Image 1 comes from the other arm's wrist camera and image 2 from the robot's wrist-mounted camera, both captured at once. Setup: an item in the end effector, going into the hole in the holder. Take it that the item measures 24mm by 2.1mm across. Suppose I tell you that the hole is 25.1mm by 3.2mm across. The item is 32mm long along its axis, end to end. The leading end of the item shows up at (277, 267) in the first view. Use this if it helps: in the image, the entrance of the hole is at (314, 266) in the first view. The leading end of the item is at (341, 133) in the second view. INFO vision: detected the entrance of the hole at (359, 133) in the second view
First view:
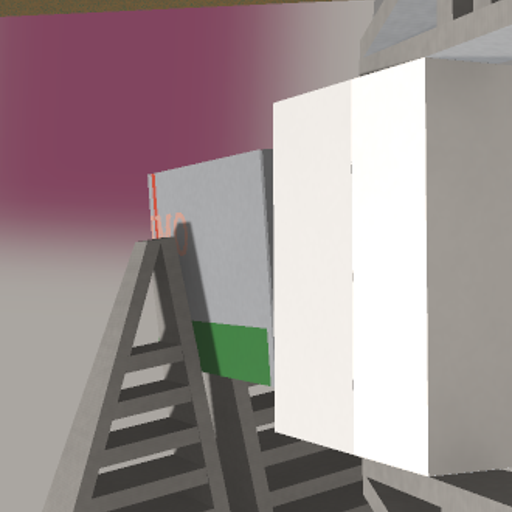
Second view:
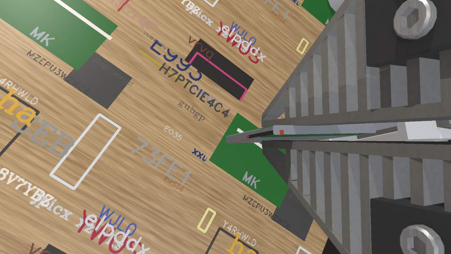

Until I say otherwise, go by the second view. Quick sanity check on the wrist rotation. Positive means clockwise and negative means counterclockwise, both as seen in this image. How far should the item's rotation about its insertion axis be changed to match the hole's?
-4°
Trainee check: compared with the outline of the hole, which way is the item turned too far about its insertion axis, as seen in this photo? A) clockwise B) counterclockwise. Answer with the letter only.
A
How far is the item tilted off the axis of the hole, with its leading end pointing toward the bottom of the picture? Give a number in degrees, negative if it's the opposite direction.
0
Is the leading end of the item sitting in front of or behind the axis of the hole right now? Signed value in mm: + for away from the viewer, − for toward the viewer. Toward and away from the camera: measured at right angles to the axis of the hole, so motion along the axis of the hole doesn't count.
0
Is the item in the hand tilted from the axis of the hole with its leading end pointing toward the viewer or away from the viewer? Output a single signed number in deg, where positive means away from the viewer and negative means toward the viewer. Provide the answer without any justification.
0
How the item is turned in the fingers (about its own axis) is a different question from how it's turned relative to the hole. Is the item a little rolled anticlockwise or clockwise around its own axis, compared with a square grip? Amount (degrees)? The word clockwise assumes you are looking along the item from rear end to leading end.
Anticlockwise, 5°
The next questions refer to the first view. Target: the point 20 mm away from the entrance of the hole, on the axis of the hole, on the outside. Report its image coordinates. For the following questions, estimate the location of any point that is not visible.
(224, 267)
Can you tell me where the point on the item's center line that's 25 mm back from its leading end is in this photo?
(182, 268)
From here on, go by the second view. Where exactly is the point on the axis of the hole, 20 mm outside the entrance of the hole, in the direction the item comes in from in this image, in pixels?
(307, 134)
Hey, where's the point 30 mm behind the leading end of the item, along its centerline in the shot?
(253, 135)
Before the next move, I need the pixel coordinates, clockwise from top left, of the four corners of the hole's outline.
(329, 135), (394, 119), (396, 131), (330, 144)
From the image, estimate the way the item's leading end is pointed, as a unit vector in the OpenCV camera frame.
[0.90, -0.01, 0.44]
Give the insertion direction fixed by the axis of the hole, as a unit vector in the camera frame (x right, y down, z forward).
[0.90, 0.00, 0.43]
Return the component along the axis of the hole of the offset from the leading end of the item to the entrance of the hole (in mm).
7 mm
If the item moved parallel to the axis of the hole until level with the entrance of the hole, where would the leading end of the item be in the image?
(359, 133)
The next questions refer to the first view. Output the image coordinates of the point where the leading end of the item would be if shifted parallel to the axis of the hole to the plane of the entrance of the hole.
(314, 267)
